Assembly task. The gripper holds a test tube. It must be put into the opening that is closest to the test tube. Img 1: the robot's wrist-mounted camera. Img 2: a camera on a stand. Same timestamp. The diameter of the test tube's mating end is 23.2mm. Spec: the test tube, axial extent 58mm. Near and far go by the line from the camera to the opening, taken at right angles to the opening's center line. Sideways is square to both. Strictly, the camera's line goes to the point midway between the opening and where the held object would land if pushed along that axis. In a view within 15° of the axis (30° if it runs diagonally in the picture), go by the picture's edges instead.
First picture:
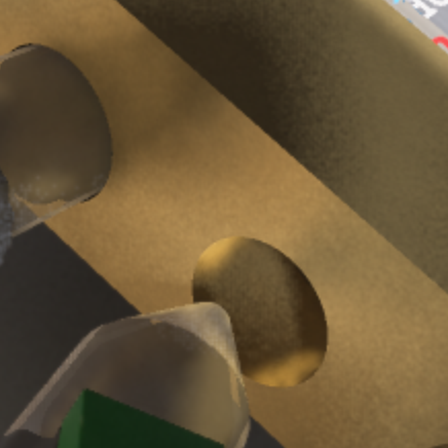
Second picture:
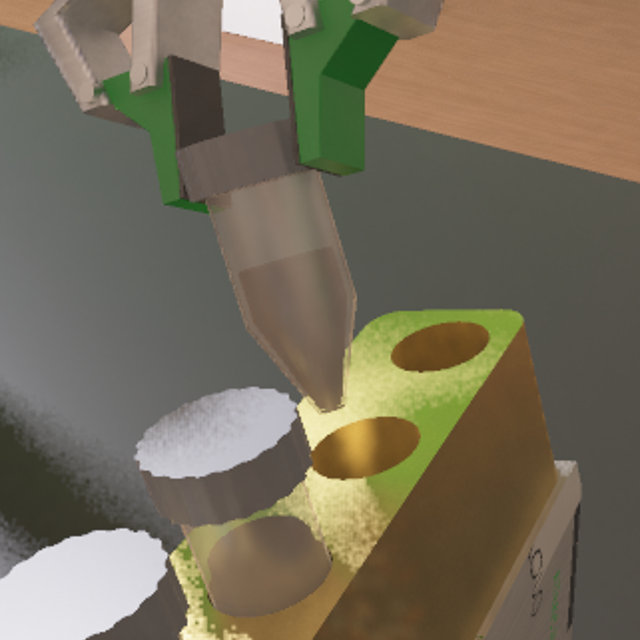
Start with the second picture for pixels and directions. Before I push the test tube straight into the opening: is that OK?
No. Swing the test tube's rear end 19.6 degrees towards the camera, pivoting on its tip. Move the test tube 4.3 mm right. Then slide it straight in.
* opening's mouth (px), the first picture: x=257, y=314
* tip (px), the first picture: x=209, y=320
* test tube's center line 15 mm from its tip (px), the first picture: x=173, y=378
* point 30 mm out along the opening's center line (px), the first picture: x=121, y=416
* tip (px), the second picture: x=331, y=409
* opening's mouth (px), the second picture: x=365, y=447
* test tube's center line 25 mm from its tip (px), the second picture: x=295, y=293
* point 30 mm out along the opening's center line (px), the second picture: x=327, y=323
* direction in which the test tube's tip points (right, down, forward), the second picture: [0.26, 0.94, 0.20]
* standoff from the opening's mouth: 10.8 mm
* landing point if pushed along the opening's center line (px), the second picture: x=345, y=452
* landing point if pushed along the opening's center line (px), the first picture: x=255, y=287
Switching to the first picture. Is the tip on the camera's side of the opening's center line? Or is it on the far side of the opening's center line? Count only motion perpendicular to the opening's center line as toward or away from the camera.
camera's side
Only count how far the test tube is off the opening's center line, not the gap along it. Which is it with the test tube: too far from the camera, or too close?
Too close to the camera, 2.9 mm.
